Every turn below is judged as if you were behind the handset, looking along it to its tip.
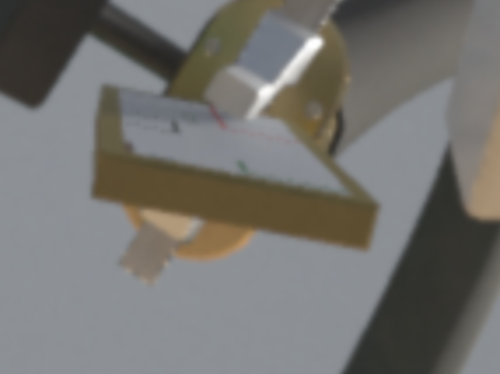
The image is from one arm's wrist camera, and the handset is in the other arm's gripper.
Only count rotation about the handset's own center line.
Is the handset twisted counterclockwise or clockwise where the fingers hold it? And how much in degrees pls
20 degrees clockwise

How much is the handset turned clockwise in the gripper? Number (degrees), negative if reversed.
+20
